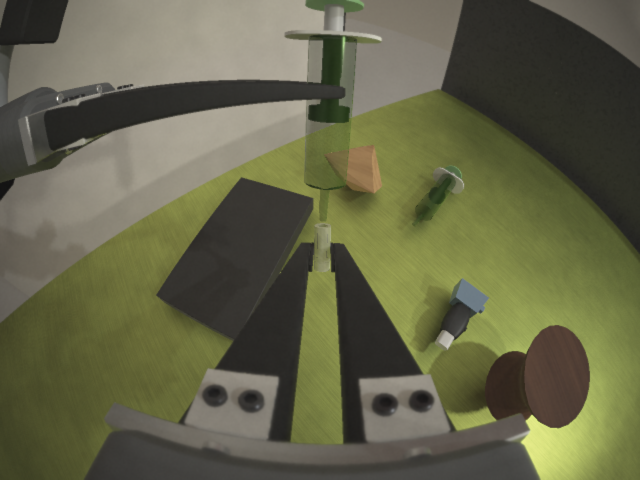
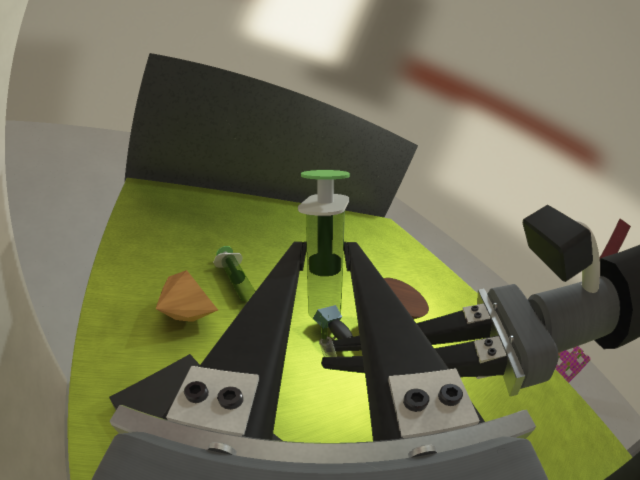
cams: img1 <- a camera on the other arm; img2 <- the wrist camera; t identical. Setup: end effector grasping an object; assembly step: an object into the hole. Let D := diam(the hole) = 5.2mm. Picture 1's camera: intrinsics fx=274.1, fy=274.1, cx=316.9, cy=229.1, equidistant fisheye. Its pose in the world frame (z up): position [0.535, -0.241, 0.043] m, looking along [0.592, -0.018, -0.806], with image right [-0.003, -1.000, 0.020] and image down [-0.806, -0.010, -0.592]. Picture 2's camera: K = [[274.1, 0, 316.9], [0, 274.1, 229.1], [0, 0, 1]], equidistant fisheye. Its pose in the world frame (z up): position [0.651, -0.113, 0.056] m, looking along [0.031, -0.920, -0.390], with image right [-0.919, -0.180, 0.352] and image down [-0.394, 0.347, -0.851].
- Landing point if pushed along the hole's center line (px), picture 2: (325, 341)
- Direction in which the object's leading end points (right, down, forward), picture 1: [-0.04, 0.85, 0.53]
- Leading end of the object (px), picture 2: (324, 337)
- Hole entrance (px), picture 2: (325, 341)
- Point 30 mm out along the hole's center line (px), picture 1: (323, 168)
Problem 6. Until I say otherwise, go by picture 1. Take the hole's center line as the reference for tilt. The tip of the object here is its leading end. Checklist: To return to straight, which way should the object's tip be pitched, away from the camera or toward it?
The tip should be pitched 13.6° toward the camera.
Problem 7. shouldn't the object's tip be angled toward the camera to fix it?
yes
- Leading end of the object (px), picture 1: (322, 219)
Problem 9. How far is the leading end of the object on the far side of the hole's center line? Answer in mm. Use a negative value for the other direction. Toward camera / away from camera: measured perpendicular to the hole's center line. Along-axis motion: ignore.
0.0
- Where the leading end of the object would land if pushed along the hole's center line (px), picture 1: (322, 225)
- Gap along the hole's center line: 3.1 mm
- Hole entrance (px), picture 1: (322, 225)
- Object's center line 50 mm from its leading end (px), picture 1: (328, 123)
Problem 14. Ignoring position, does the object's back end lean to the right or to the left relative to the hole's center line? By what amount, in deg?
Right, 1.8°
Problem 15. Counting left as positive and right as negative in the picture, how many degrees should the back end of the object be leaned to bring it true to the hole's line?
1.8°
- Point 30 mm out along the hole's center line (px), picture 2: (314, 305)
